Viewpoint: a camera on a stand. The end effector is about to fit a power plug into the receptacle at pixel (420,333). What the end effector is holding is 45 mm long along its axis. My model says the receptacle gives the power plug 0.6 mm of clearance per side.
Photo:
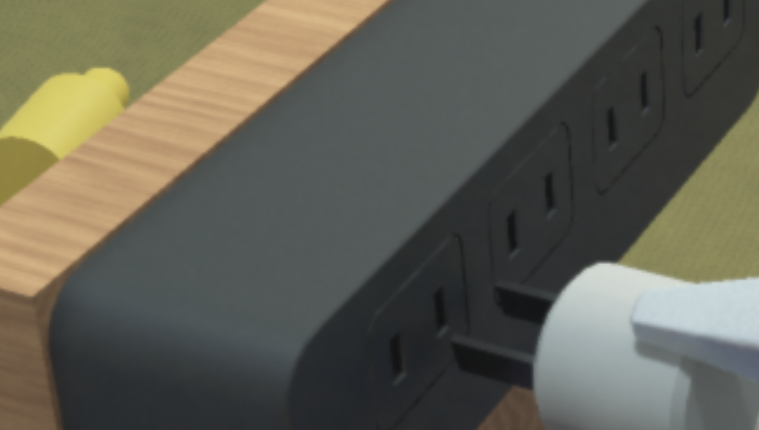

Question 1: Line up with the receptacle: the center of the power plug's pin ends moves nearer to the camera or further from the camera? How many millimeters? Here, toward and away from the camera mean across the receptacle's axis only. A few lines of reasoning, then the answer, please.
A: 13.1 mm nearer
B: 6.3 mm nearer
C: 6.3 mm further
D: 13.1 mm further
Tip at (477, 323), receptacle at (420, 333)
Gap along the axis ≈ 2.5 mm
Pushed straight in, it lands at (463, 320)
Its miss has a component of 38.4 px further from the camera
Scale that way ≈ 2.94 px/mm
Offset = 38.4 / 2.94 = 13.1 mm
So: A
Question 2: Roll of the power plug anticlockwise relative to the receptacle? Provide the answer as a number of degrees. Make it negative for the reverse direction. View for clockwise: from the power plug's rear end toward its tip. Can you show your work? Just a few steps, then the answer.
Across its tip, its midline runs from (452, 354) to (502, 293)
Matched to the receptacle, that would run from (450, 348) to (503, 300)
So it's rolled about 10° anticlockwise
So: 10
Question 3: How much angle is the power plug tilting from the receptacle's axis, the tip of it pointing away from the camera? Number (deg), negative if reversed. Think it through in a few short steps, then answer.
If it were straight, the power plug would be seen about 64° from end-on
It's seen about 57° from end-on
Its rear end leans 64 - 57 = 7° nearer to the camera, so its tip points further from the camera
So: 7
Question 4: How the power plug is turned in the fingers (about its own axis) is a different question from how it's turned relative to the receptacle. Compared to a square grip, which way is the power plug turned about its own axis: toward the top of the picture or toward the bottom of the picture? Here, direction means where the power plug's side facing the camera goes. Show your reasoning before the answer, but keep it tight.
Across its tip, its midline runs from (452, 354) to (502, 293)
Square in the fingers, that would run from (455, 361) to (499, 287)
So it's rolled about 13° toward the top of the picture
So: Up
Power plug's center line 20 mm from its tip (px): (585, 352)
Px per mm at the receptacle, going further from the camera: 3.0
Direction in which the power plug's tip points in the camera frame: [-0.87, -0.15, 0.47]
